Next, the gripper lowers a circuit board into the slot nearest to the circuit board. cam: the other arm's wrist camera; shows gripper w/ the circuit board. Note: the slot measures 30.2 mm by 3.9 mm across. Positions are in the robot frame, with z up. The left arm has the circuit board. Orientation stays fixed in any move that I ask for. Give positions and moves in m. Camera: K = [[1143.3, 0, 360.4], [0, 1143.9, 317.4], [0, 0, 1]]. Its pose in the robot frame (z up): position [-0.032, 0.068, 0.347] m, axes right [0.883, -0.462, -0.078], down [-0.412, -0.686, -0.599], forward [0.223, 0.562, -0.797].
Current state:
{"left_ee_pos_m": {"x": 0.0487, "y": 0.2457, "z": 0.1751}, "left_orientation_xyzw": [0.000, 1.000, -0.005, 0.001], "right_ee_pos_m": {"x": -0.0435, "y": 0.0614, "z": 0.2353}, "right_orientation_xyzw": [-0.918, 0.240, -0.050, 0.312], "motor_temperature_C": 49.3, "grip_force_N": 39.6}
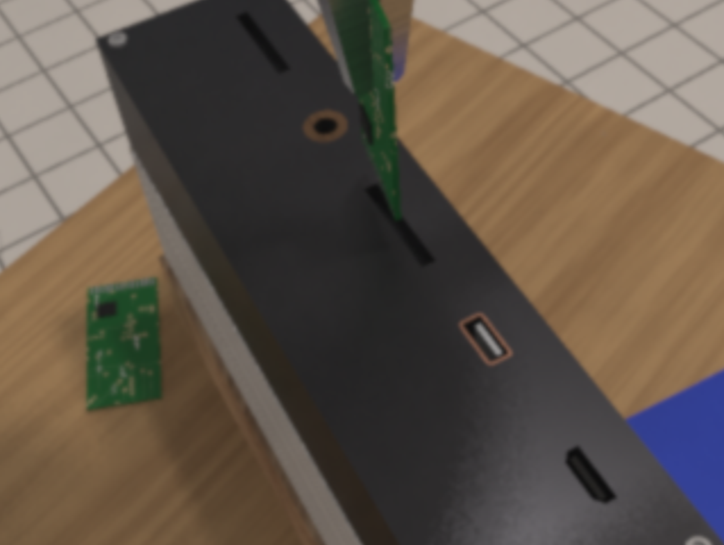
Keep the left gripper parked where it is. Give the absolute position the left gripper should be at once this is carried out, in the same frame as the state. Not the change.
{"x": 0.0487, "y": 0.2457, "z": 0.1751}
